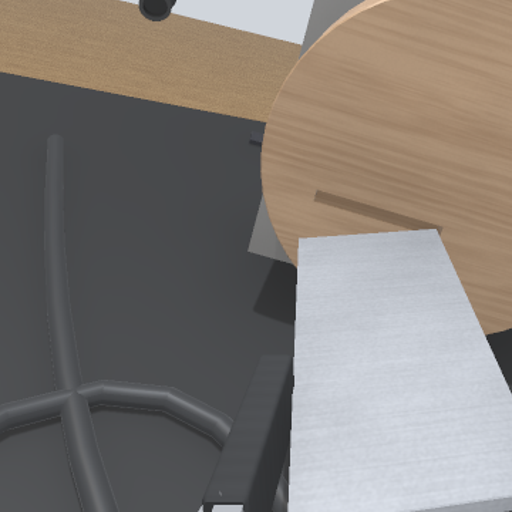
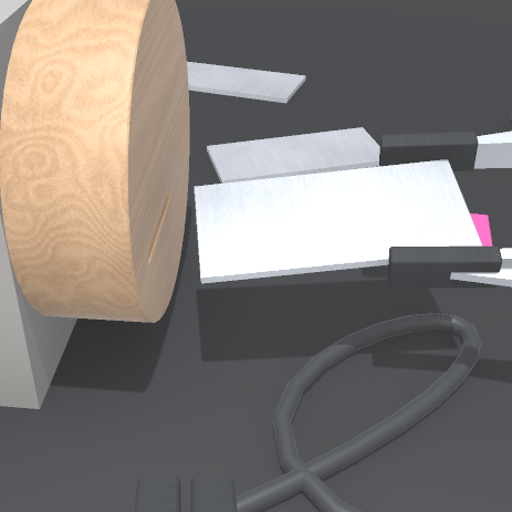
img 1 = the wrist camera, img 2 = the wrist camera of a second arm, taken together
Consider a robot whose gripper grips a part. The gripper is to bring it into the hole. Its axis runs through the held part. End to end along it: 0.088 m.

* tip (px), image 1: (368, 238)
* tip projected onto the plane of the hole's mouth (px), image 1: (371, 217)
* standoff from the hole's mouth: 13 mm
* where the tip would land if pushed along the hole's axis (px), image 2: (159, 231)
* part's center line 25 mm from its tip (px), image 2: (272, 224)
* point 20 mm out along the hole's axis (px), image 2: (219, 226)
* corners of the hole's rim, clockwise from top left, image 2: (169, 188), (170, 198), (149, 264), (148, 253)
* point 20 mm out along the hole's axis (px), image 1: (374, 246)
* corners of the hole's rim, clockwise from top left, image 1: (316, 189), (443, 226), (439, 238), (313, 201)
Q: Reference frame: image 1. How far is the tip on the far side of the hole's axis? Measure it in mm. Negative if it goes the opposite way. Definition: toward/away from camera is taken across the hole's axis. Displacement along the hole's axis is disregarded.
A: 2
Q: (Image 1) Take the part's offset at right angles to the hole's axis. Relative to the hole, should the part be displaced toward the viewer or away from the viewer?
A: Toward the viewer
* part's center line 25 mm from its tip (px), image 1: (378, 284)
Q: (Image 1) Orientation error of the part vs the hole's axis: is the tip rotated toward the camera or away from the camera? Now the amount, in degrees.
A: away, 3°
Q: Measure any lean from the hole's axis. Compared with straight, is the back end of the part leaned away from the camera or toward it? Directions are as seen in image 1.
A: Toward the camera
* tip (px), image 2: (197, 232)
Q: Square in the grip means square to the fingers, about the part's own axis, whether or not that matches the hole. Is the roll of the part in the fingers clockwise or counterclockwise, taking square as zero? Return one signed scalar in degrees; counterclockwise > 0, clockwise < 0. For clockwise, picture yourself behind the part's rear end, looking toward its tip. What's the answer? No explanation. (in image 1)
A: 0
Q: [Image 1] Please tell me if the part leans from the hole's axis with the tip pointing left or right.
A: left
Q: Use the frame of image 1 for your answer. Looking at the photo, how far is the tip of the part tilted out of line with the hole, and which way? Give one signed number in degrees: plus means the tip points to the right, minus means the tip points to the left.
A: -10°
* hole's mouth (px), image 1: (378, 214)
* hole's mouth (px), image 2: (159, 223)
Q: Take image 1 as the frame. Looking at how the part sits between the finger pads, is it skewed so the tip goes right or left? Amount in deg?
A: left, 9°
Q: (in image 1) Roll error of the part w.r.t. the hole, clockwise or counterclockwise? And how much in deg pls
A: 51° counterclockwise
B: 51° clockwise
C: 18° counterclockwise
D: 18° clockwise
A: C
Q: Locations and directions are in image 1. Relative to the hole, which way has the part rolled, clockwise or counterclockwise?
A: counterclockwise
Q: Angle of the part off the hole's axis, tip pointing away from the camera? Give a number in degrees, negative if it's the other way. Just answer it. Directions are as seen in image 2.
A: -5
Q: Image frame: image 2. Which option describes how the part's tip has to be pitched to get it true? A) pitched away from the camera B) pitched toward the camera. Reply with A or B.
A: A
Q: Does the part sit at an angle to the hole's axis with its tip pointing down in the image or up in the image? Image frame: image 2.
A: down
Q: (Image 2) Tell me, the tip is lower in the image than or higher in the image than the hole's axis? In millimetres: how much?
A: lower, 2 mm
